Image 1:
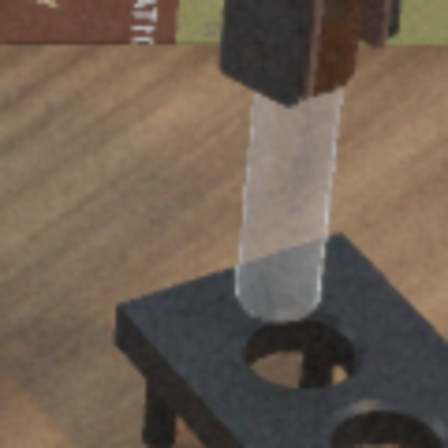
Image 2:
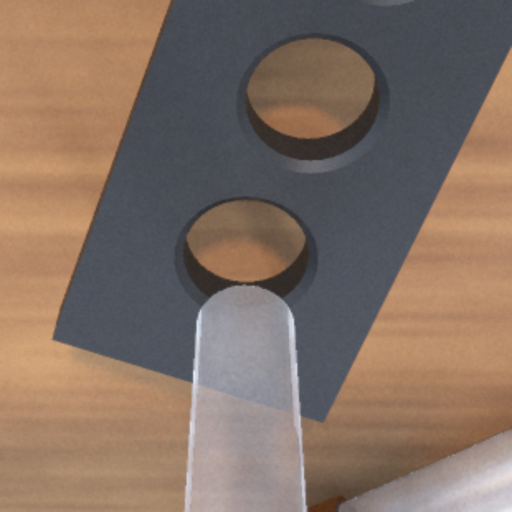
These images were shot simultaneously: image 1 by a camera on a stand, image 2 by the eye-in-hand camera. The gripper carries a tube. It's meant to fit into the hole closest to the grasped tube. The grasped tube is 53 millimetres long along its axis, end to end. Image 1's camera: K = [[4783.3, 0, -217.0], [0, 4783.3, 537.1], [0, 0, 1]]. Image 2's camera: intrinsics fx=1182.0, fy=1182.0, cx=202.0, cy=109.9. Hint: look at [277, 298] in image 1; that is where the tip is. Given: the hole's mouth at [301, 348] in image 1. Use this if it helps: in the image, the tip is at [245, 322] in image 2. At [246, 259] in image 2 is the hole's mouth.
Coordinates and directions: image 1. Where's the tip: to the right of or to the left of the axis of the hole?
left

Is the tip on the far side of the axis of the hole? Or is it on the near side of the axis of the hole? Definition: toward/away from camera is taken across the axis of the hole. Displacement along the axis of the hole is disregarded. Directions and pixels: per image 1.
far side

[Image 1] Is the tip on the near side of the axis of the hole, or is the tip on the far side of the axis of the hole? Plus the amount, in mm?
2.9 mm to the far side
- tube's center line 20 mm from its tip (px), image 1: [288, 186]
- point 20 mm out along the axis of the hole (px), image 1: [313, 236]
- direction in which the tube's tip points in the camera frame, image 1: [-0.01, 0.75, 0.67]
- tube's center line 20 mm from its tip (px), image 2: [245, 431]
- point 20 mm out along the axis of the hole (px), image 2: [246, 356]
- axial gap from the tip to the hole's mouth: 6.2 mm
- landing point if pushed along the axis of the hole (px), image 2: [245, 294]
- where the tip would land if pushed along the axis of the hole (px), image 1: [273, 332]
